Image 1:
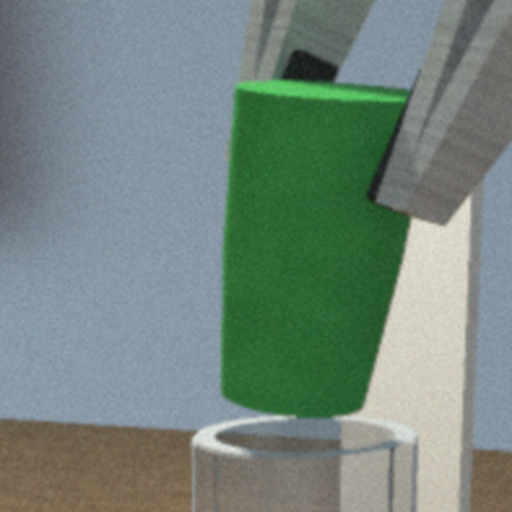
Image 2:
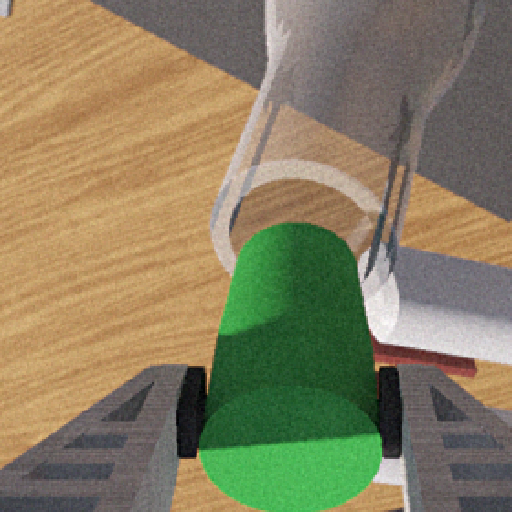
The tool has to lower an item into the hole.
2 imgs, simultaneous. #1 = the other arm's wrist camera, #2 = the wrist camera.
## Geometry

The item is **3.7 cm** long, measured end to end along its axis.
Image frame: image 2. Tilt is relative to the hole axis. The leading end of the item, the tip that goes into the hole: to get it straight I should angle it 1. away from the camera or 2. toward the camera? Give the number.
2
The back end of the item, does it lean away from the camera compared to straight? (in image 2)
No
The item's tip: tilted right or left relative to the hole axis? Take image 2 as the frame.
left
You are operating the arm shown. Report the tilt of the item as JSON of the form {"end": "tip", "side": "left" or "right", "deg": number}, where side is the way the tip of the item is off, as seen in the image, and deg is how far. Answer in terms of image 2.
{"end": "tip", "side": "left", "deg": 9}
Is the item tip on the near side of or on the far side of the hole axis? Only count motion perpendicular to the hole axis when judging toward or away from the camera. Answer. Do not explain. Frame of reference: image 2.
far side
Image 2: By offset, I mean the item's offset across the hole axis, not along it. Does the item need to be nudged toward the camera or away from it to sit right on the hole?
Toward it
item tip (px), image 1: [291, 396]
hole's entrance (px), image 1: [302, 434]
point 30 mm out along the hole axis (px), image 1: [305, 192]
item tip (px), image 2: [296, 272]
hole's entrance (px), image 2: [302, 242]
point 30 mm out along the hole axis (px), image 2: [260, 382]
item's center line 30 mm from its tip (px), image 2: [292, 415]
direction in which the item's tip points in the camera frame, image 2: [0.00, -0.68, 0.73]
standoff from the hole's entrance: 5 mm
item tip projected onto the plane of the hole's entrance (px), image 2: [303, 251]
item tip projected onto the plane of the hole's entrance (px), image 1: [291, 436]
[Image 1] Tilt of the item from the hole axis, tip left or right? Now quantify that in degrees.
left, 7°
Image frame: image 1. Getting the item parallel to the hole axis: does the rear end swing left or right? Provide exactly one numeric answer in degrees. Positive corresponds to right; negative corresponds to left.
-7
